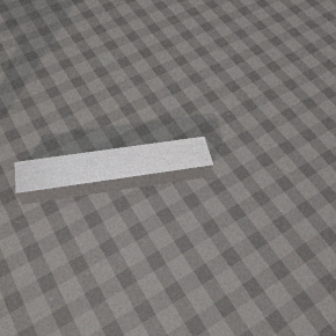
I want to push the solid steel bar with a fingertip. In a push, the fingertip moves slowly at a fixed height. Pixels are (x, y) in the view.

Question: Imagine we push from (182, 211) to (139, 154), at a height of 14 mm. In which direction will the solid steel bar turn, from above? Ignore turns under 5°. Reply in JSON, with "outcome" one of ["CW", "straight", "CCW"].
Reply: {"outcome": "CCW"}
